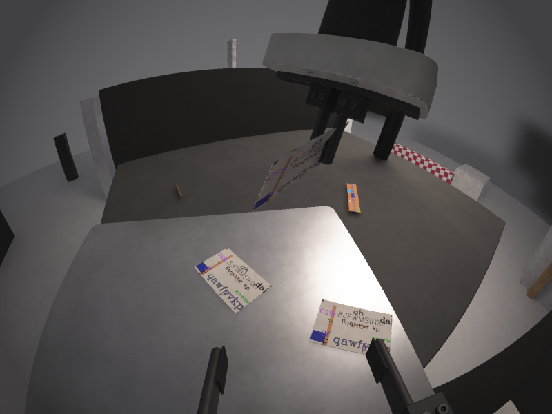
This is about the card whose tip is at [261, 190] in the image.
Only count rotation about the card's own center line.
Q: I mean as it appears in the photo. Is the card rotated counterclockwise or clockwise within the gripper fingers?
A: Clockwise
